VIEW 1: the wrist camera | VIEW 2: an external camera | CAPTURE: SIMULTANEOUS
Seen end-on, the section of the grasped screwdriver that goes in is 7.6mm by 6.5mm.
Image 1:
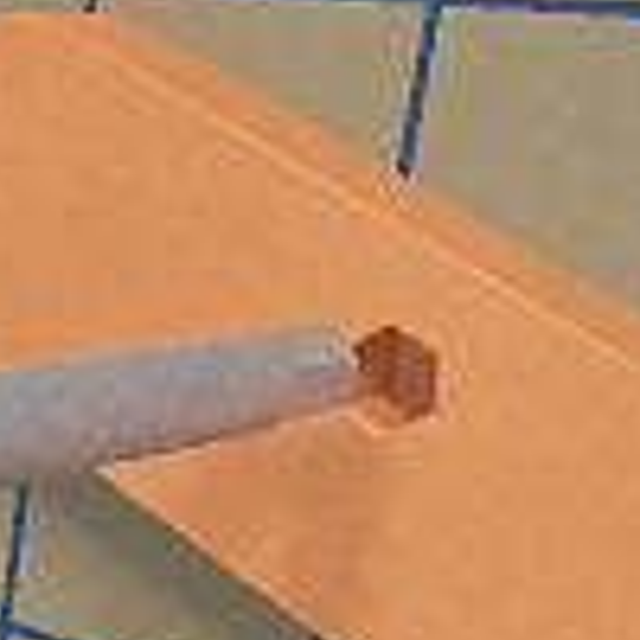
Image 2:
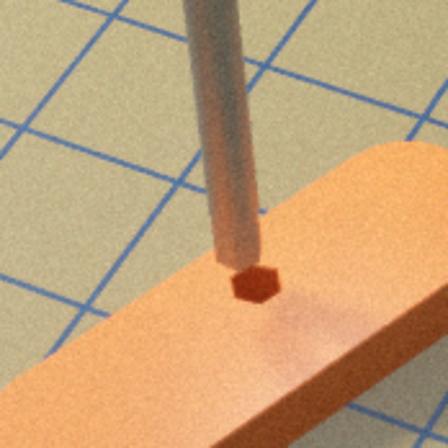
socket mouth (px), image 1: (386, 381)
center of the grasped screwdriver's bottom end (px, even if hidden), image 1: (314, 369)
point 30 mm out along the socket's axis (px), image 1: (167, 424)
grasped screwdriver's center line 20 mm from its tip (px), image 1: (164, 397)
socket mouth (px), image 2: (256, 283)
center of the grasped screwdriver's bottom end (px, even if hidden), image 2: (239, 254)
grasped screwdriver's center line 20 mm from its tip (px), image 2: (228, 162)
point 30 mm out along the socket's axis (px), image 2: (241, 146)
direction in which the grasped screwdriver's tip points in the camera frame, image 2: [0.04, 0.66, 0.75]
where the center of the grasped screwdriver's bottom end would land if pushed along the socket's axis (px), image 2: (243, 289)
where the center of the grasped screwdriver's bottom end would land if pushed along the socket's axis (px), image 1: (366, 360)
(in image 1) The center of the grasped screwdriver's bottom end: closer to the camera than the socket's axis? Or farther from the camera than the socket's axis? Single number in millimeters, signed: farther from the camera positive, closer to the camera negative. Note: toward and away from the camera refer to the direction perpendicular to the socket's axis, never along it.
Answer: 1.2
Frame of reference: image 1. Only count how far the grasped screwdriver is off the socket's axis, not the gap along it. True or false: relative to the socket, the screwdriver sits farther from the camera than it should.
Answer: True
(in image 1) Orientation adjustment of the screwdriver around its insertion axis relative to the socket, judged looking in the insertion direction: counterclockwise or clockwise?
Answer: counterclockwise
